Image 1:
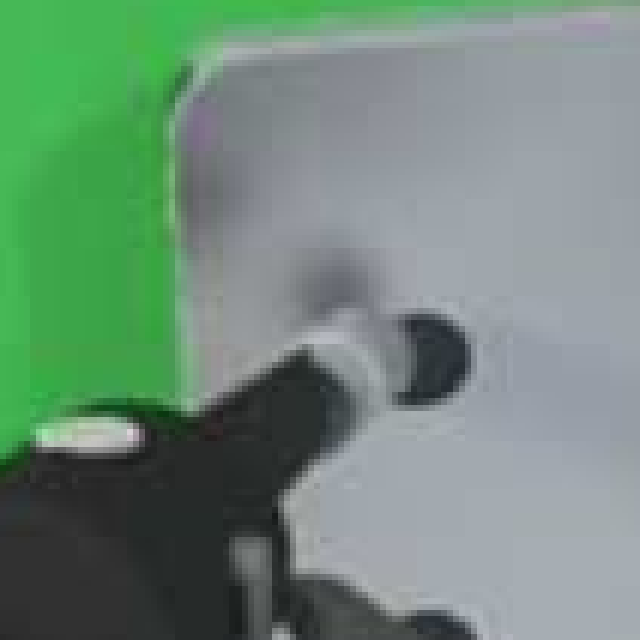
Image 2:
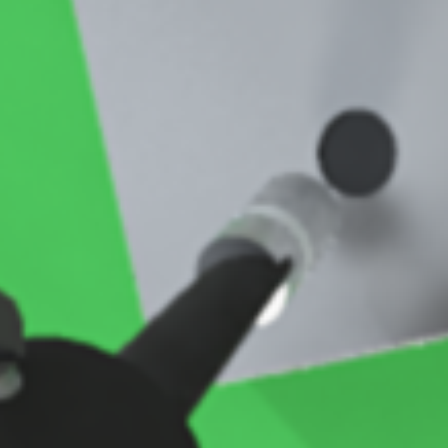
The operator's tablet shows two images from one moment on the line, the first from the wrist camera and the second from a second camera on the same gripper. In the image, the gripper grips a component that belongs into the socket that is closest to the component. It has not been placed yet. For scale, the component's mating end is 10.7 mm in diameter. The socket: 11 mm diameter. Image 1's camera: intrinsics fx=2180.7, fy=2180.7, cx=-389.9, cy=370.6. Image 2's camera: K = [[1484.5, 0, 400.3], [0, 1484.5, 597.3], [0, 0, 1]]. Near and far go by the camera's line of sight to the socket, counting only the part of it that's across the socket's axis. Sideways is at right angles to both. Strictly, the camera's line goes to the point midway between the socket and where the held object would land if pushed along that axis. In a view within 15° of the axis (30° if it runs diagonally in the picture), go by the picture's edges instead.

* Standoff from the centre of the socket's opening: 11.7 mm
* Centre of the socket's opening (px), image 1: (418, 360)
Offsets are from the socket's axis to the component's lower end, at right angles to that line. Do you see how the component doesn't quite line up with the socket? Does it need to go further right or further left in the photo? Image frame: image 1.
It needs to go further right.
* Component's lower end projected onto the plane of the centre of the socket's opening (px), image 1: (350, 324)
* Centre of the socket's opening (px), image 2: (356, 153)
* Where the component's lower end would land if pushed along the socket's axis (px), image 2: (334, 215)
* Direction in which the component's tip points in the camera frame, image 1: [0.56, -0.26, 0.79]
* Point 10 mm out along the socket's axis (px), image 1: (431, 388)
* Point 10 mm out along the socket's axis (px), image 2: (328, 148)
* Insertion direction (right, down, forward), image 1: [0.21, -0.30, 0.93]
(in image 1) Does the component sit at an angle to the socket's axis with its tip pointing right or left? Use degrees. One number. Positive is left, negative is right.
-20
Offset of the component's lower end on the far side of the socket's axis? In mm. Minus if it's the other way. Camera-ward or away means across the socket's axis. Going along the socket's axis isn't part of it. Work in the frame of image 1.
-6.6
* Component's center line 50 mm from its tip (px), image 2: (135, 400)
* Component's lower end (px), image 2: (300, 213)
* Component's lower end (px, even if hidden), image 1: (362, 355)
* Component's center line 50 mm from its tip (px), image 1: (195, 500)
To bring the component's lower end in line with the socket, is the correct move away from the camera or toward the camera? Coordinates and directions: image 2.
Toward
